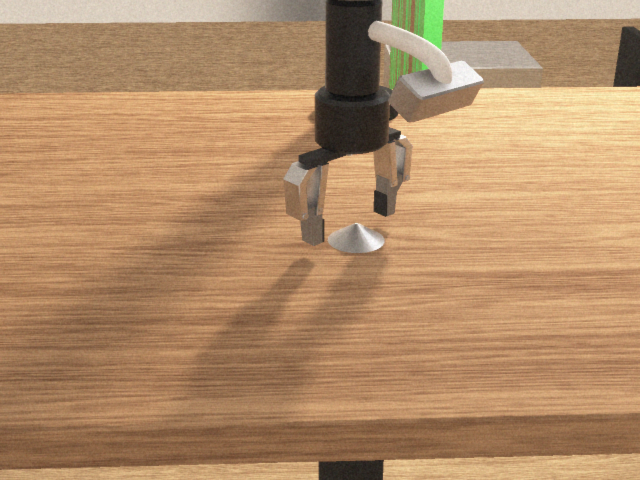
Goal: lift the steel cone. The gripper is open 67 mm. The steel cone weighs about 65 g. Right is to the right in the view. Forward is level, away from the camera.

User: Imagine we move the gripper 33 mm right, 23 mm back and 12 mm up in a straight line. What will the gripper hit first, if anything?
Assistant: Nothing
